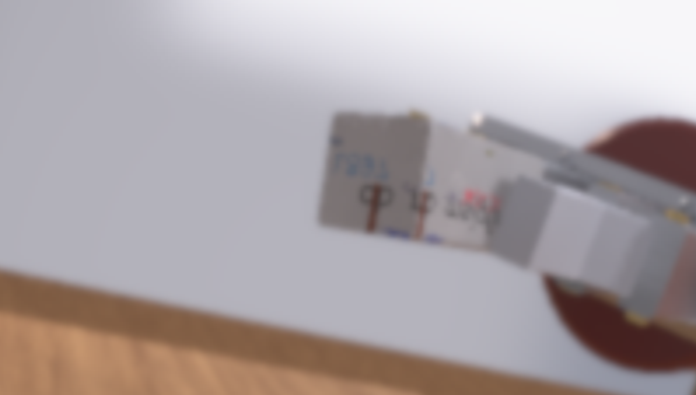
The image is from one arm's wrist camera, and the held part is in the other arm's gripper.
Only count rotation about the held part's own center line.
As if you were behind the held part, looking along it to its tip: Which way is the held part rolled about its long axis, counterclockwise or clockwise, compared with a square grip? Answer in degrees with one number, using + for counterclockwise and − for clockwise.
-14

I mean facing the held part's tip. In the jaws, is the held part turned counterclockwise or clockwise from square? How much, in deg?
Counterclockwise, 14 degrees

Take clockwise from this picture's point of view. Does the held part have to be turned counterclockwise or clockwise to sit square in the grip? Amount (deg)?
Clockwise, 14 degrees

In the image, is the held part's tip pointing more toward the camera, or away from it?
Toward
